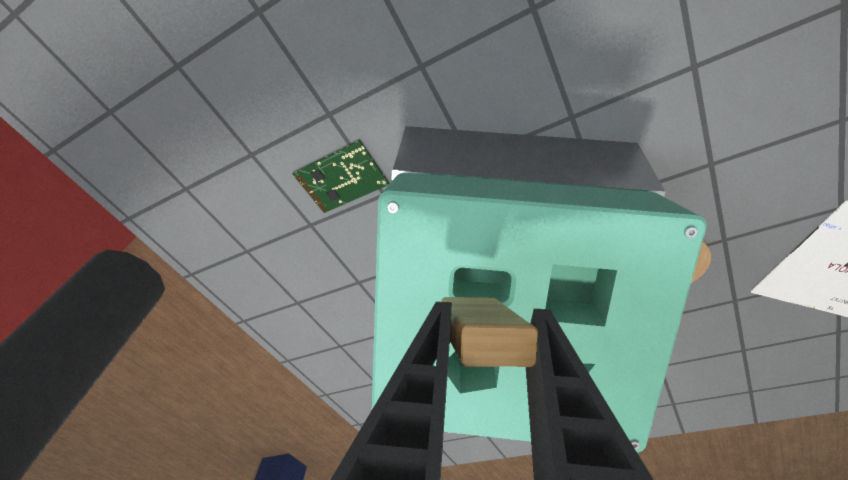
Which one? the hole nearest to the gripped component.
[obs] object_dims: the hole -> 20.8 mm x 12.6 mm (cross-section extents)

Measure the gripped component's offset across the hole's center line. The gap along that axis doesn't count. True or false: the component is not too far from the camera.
True
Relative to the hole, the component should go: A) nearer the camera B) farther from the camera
B
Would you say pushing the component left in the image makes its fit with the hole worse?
Yes
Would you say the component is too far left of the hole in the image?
Yes
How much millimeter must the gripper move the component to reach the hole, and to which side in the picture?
4.8 mm to the right
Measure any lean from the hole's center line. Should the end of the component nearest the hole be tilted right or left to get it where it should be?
right
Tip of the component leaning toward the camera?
No
